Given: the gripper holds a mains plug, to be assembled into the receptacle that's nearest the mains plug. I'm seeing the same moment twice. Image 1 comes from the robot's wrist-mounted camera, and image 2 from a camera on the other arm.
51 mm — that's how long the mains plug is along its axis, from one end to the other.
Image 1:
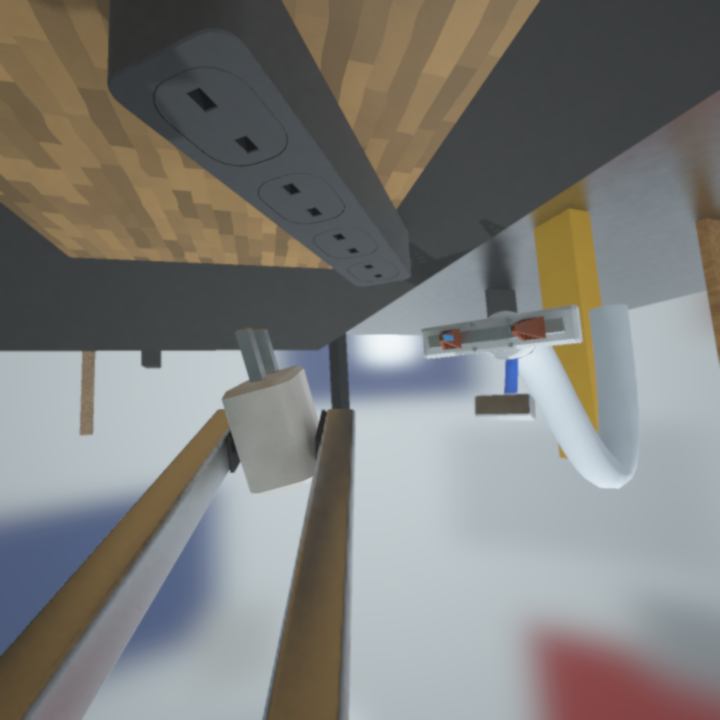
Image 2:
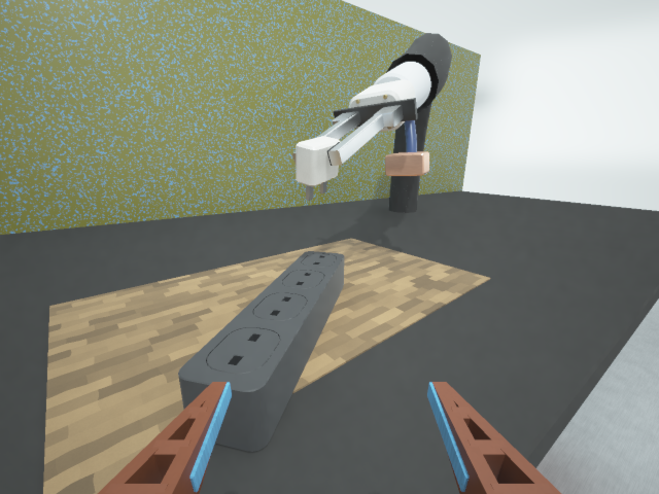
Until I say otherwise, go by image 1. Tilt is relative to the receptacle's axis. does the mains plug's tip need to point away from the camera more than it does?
yes

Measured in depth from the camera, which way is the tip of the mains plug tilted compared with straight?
Toward the camera
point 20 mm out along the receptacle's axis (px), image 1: (227,179)
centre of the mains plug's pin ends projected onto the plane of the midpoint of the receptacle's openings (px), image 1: (248,147)
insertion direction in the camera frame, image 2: [-0.01, 0.96, 0.29]

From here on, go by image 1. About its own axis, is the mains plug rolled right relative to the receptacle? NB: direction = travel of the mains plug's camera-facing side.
yes
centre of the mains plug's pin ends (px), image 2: (316,196)
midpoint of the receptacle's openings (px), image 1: (226,124)

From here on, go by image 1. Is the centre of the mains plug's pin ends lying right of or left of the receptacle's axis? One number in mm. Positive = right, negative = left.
7.4
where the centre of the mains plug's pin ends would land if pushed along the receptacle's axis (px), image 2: (316,263)
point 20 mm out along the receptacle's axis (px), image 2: (319,241)
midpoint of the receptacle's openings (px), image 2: (319,259)

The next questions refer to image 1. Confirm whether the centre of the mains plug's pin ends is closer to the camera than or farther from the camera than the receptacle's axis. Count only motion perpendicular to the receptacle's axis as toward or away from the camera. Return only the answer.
farther

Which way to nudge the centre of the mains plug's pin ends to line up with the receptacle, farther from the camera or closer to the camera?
closer
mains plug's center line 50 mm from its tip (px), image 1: (292,463)

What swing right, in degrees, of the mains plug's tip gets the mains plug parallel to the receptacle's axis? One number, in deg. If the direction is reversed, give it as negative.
15

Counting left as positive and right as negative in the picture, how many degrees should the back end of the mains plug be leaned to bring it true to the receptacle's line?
15°
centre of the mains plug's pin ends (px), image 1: (252,329)

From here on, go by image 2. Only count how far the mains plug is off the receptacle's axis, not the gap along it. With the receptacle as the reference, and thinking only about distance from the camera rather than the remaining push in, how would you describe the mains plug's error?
Closer to the camera than the target

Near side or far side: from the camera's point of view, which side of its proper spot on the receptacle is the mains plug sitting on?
Near side
